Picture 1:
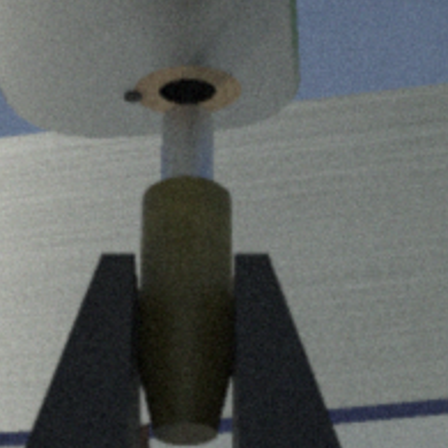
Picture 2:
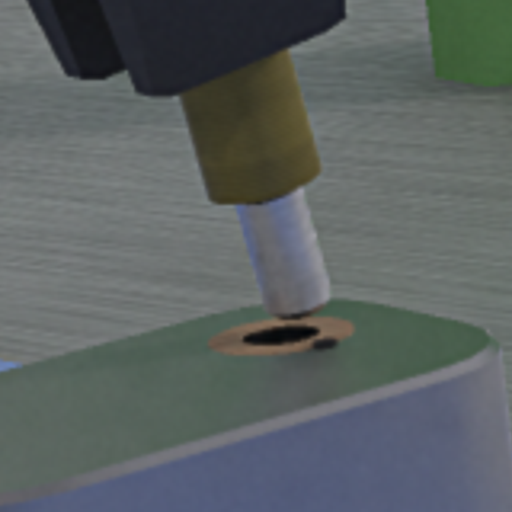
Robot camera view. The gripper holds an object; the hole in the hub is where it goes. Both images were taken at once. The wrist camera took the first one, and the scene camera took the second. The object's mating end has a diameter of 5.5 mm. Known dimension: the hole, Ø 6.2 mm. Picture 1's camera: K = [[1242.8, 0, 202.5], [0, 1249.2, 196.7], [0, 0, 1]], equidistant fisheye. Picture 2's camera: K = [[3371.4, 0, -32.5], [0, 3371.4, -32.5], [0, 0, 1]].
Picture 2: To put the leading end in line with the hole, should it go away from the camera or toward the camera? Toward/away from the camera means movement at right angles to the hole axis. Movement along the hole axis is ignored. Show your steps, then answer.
Picture 2: leading end at (301, 310), hole at (281, 336)
Picture 1: leading end at (187, 113), hole at (187, 91)
Let g be the gap along the axis, d the offset away from picture 2's camera, and s the offset to the right in picture 2
s ≈ 1.8 mm
In picture 2 it looks 1.8 mm out along the axis: 0.97 g + 0.24 d = 1.8
In picture 1 it looks 0.0 mm across the axis (right is positive): 0.88 d - 0.47 s = 0.0
Solving: g = 1.6 mm, d = 1.0 mm
=> Toward
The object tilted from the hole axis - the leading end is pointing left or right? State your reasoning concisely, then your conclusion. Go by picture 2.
Leading end at (301, 310)
10 mm back along its center line: (268, 193)
If it were straight, that would be at (285, 187)
The difference has a component of 18.3 px left
At about 12.78 px/mm, that's 18.3 / 12.78 = 1.4 mm
Its tail end leans asin(1.4 / 10) = 8° that way, so its leading end points right
=> Right
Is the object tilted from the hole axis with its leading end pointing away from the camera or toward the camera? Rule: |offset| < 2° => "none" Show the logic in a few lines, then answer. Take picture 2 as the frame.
If it were straight, the object would be seen about 77° from end-on
It's seen about 71° from end-on
Its tail end leans 77 - 71 = 6° toward the camera, so its leading end points away from the camera
=> Away
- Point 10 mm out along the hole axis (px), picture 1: (189, 178)
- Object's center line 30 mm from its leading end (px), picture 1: (185, 370)
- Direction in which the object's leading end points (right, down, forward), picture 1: [0.00, -0.85, 0.53]
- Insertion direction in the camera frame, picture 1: [-0.03, -0.93, 0.37]
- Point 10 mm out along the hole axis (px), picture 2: (265, 212)
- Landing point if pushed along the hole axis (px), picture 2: (303, 330)
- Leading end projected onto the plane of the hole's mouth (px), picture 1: (187, 99)
